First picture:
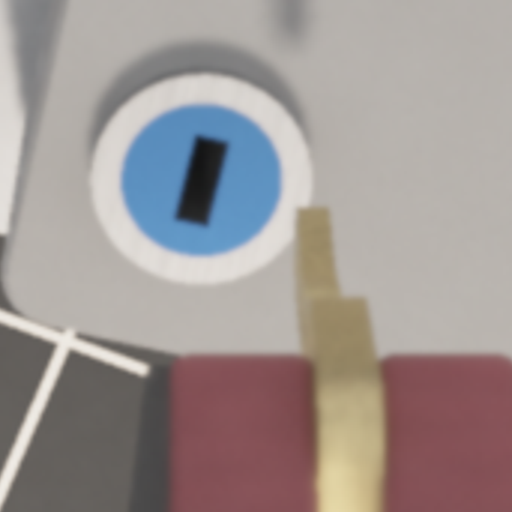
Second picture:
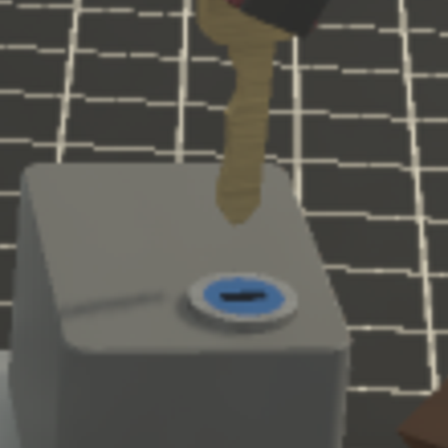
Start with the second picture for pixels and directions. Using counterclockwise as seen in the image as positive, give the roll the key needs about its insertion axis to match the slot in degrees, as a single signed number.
-14
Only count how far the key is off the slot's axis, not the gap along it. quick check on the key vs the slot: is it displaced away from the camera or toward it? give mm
away from the camera, 8 mm
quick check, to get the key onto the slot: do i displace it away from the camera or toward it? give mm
toward the camera, 8 mm
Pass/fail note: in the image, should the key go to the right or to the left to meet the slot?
To the right
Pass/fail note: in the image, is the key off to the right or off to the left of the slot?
Off to the left
